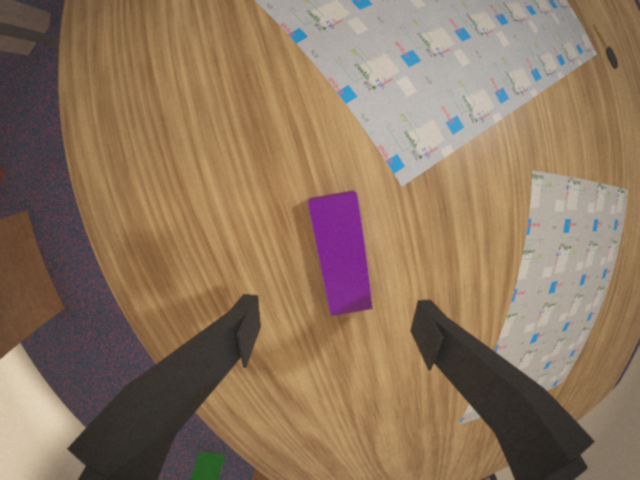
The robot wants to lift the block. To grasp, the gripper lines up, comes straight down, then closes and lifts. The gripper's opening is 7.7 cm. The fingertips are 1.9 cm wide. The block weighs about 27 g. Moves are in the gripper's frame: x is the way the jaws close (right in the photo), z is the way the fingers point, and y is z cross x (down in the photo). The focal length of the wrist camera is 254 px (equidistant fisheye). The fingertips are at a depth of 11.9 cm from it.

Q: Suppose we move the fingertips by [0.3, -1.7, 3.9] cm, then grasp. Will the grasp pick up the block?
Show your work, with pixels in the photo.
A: Open fingertips: [278, 252] and [403, 257]
Their height above the table: 0.9 cm
Way in: clear.
The fingers overlap it by 0.7 cm from their tips.
Width at the pads: 3.1 cm
Once gripped, the pads press on it head-on.
Weight: about 27 g
Center of mass: [342, 255], 0.0 cm horizontally from the middle of where it's gripped
The pads can hold that.
Answer: Yes

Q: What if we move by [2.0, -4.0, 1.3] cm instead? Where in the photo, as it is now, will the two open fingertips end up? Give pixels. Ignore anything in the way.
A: [302, 227] and [452, 234]
